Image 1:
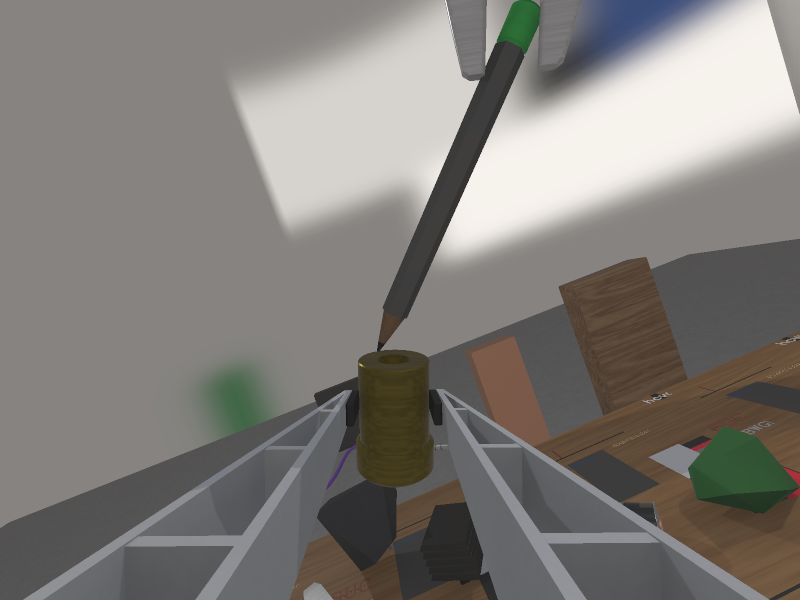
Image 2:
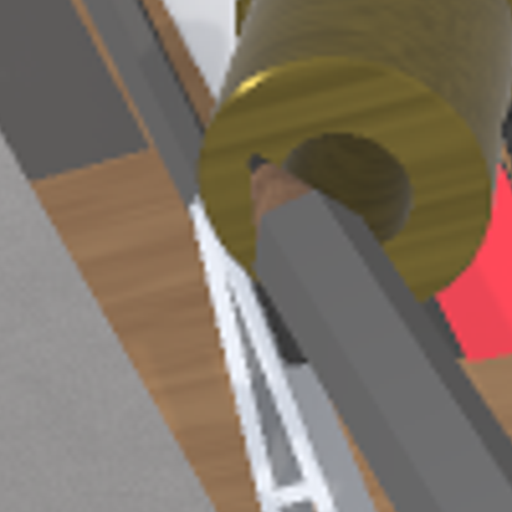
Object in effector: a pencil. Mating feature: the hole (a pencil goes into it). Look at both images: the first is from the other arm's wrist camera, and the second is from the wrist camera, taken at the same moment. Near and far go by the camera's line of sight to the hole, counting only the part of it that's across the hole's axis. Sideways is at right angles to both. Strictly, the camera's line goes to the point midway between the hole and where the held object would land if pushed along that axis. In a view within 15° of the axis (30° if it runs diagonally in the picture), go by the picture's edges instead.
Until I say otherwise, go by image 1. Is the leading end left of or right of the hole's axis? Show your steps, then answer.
Leading end at [378, 350], hole at [393, 359]
Gap along the axis ≈ 1.4 mm
Pushed straight in, it lands at [378, 354]
Its miss has a component of 15.4 px left
Scale that way ≈ 2.96 px/mm
Offset = 15.4 / 2.96 = 5.2 mm
=> Left

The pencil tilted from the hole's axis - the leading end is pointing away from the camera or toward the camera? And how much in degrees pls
Away, 7°

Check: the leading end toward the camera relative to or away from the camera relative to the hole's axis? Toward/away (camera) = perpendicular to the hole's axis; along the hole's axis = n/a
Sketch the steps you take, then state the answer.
Image 1: leading end at [378, 350], hole at [393, 359]
Image 2: leading end at [254, 159], hole at [344, 193]
Let g be the gap along the axis, d the offset away from image 1's camera, and s the offset to the right in image 1
s ≈ -5.2 mm
In image 1 it looks 2.9 mm out along the axis: 0.96 g + 0.29 d + 0.01 s = 2.9
In image 2 it looks -0.6 mm out along the axis: 0.51 g - 0.7 d - 0.5 s = -0.6
Solving: g = 1.4 mm, d = 5.6 mm
=> Away

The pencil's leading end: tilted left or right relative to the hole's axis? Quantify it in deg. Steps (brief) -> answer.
Leading end at [378, 350]
50 mm back along its center line: [438, 213]
If it were straight, that would be at [374, 201]
The difference has a component of 62.3 px right
At about 3.14 px/mm, that's 62.3 / 3.14 = 19.8 mm
Its rear end leans asin(19.8 / 50) = 23° that way, so its leading end points left
=> Left, 23°
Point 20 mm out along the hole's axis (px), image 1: [392, 299]
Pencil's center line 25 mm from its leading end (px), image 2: [348, 308]
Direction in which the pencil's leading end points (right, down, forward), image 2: [-0.41, -0.55, 0.72]
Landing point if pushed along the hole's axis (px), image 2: [257, 151]
